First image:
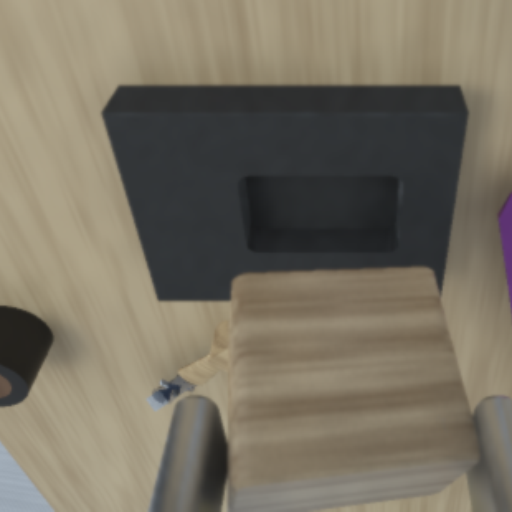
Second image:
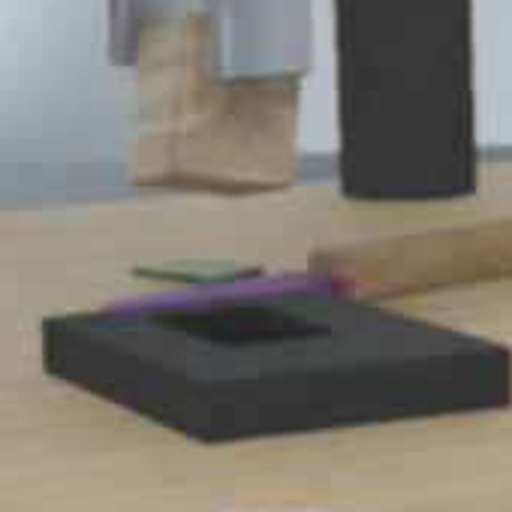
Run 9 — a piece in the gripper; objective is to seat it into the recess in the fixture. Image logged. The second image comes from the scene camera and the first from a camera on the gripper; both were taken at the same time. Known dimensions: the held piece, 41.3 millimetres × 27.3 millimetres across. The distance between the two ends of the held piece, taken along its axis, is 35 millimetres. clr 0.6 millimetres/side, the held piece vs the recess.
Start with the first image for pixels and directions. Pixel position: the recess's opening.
[321, 216]
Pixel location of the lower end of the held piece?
[328, 300]
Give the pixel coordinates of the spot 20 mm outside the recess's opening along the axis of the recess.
[318, 276]
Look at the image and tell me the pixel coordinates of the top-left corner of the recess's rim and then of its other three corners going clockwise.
[236, 176], [403, 176], [398, 252], [247, 252]
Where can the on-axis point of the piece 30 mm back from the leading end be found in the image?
[347, 457]
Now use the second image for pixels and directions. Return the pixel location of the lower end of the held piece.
[206, 187]
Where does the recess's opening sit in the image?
[241, 325]
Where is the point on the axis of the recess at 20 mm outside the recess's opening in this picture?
[238, 235]
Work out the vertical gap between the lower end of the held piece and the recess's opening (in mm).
30.9 mm
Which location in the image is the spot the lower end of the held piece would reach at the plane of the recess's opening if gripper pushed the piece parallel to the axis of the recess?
[212, 326]
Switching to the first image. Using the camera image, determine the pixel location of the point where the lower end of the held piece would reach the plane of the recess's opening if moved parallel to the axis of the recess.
[331, 200]
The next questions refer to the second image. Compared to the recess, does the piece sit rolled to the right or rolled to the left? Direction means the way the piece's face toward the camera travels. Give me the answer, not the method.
Left
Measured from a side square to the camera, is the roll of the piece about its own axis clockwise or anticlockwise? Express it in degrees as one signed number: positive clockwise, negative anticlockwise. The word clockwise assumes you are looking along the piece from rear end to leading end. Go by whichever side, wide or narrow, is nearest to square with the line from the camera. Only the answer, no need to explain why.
-16
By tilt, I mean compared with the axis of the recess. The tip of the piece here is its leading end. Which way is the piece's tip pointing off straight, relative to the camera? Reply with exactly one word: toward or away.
toward
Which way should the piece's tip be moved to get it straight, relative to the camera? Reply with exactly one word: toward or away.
away
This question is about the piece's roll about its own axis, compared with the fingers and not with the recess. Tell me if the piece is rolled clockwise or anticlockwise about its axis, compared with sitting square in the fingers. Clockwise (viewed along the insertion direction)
Clockwise
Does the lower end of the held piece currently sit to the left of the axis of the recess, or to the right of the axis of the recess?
Left
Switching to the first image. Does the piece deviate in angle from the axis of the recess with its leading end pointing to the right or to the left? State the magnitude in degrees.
Left, 9 deg
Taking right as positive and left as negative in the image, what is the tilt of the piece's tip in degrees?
-9°
